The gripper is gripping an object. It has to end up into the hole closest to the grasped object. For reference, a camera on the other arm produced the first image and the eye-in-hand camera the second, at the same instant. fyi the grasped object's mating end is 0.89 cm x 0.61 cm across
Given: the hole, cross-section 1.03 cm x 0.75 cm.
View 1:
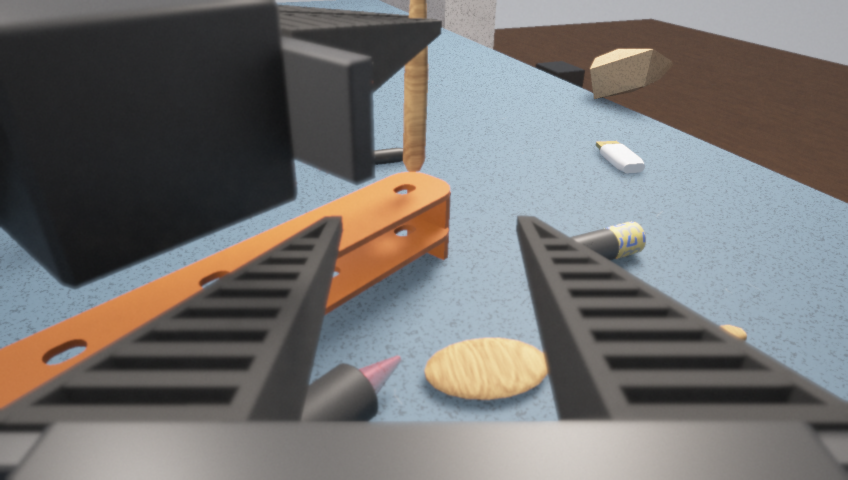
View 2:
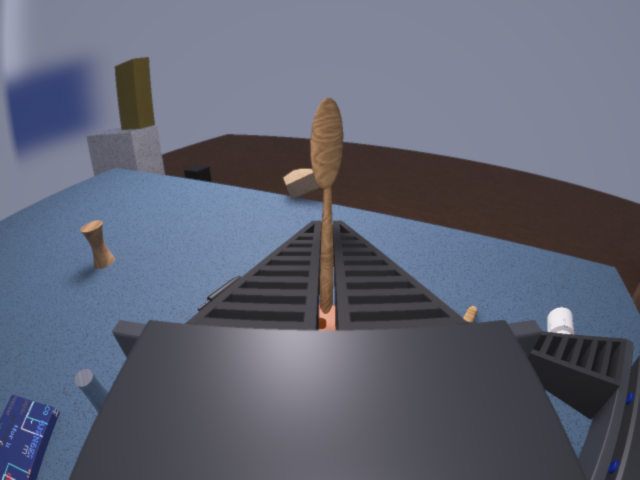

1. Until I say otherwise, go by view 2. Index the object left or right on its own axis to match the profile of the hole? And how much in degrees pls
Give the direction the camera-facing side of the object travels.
30 degrees right
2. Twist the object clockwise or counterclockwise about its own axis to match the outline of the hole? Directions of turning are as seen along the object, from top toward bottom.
Counterclockwise
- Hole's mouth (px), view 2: (320, 323)
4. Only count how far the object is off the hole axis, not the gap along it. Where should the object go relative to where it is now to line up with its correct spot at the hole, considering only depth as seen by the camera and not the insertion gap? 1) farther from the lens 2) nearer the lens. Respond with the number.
2
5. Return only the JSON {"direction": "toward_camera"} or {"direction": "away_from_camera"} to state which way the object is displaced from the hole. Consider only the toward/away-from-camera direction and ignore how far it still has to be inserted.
{"direction": "away_from_camera"}
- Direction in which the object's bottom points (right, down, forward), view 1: [-0.04, 0.86, 0.50]
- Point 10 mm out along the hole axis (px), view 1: (404, 166)
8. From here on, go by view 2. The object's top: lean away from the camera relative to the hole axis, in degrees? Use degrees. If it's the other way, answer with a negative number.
1
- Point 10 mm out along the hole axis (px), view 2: (320, 311)
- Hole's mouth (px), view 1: (404, 189)
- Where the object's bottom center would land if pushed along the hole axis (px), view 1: (413, 190)
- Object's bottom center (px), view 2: (326, 311)
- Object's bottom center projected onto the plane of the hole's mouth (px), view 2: (326, 321)
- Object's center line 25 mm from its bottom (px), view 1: (415, 107)
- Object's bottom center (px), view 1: (413, 170)
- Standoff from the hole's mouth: 9 mm
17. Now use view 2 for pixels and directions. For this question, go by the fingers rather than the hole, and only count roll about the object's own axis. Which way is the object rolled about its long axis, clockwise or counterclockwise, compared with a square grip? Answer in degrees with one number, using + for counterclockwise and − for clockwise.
-30
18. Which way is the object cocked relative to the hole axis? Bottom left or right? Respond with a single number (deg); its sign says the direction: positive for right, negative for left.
0
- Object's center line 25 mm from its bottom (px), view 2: (326, 276)
